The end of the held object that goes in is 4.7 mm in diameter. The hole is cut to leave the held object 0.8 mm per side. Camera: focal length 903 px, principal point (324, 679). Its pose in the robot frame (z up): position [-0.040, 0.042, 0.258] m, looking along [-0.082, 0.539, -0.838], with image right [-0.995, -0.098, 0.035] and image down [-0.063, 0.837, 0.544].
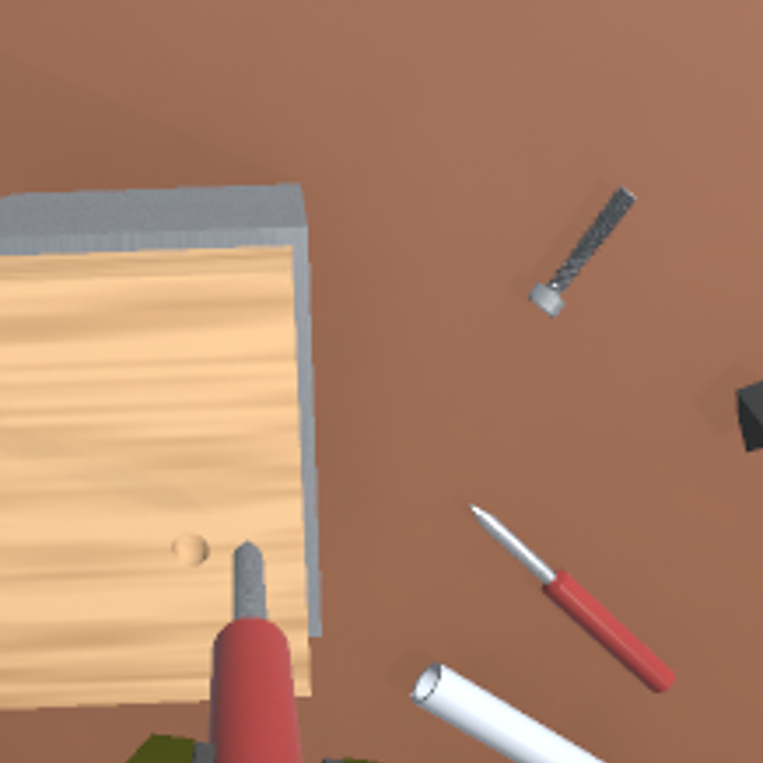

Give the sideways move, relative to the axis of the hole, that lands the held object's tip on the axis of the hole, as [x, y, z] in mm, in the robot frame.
[9.8, 5.7, 0.0]

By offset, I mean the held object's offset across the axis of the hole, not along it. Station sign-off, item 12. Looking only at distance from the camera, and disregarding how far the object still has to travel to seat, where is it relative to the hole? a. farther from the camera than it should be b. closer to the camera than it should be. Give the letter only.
b

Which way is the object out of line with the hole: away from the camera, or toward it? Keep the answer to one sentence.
It is out of line toward the camera.

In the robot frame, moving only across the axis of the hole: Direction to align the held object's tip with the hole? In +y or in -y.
+y

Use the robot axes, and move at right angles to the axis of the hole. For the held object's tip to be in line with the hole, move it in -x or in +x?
+x

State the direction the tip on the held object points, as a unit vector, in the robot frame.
[0.04, 0.06, -1.00]

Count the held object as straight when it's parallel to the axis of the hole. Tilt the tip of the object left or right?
Right

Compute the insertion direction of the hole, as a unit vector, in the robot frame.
[0.00, 0.00, -1.00]

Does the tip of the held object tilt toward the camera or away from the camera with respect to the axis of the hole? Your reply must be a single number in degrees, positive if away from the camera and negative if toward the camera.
4

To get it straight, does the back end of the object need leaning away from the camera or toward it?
Away from the camera

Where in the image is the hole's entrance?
(190, 550)

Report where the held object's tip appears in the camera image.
(247, 541)

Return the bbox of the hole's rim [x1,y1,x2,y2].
[171, 533, 209, 566]

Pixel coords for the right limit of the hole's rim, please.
(208, 553)

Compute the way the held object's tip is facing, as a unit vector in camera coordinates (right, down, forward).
[-0.09, -0.49, 0.87]

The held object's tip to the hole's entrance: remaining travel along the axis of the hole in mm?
7 mm

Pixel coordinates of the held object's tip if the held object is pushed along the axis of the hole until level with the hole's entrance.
(249, 524)

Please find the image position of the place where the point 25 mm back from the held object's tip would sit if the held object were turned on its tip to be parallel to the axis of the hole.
(240, 616)

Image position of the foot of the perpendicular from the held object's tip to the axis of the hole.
(186, 568)

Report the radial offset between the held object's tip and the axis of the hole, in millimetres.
11 mm
